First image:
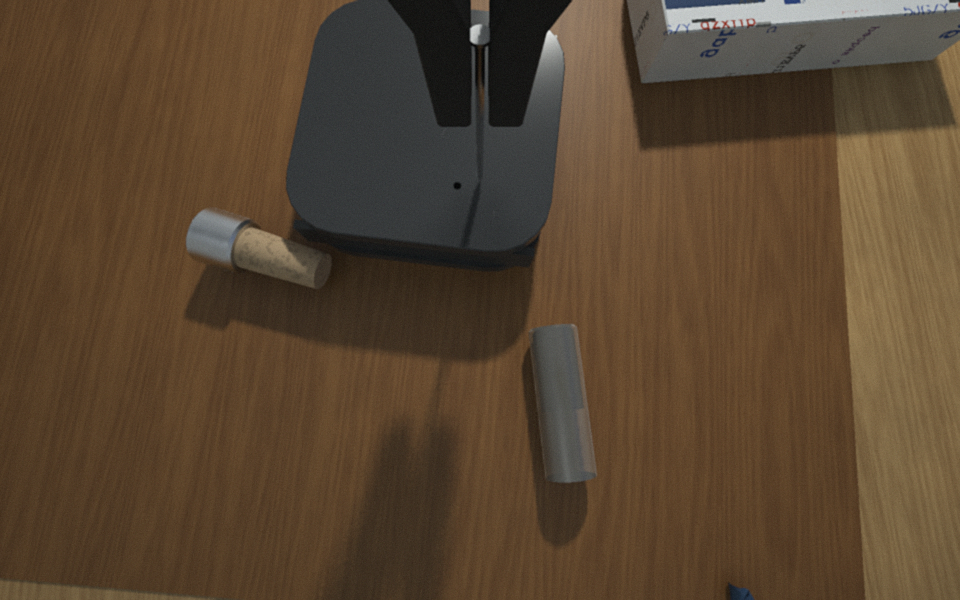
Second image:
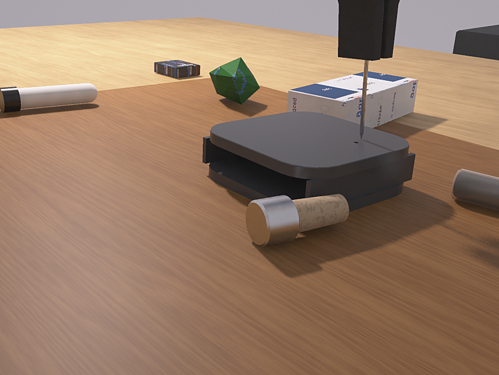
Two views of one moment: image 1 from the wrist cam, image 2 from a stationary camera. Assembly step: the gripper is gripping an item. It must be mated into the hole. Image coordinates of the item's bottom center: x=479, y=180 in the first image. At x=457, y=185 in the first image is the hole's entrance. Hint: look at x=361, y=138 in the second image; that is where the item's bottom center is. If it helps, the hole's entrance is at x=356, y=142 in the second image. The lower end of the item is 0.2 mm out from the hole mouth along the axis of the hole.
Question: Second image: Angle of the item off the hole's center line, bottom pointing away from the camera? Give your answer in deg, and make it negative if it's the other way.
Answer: -1
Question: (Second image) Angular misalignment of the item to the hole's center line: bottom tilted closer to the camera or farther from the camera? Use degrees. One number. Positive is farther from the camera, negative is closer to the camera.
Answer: -1
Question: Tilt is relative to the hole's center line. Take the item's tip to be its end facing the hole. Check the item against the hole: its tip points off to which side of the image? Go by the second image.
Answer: Right
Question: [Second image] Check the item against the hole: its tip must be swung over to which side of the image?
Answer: Left
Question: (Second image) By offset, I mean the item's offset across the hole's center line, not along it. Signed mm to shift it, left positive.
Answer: 2.4 mm
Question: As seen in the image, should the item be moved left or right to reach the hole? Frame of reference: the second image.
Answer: Left
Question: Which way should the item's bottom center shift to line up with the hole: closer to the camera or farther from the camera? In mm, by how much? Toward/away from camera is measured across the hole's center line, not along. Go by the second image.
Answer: 7.5 mm closer
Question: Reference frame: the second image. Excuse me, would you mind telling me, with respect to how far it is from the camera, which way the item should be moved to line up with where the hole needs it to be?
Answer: Nearer the camera
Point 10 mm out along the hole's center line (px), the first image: x=455, y=172
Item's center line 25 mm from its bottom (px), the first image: x=479, y=137
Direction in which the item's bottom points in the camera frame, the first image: [0.00, 0.24, 0.97]
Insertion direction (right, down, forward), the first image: [-0.01, 0.18, 0.98]
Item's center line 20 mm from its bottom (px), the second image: x=363, y=103
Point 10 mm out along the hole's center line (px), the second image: x=358, y=124
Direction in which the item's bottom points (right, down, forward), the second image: [-0.01, 0.94, 0.33]
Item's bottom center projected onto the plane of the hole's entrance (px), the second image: x=361, y=139
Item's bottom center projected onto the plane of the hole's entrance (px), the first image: x=479, y=180
